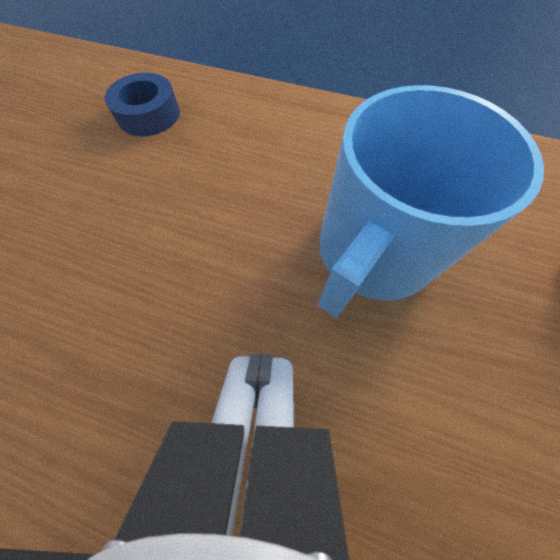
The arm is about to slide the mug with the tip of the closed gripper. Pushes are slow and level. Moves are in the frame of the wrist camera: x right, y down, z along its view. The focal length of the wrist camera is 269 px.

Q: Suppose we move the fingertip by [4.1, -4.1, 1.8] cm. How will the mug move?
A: It slides along with almost no turn.
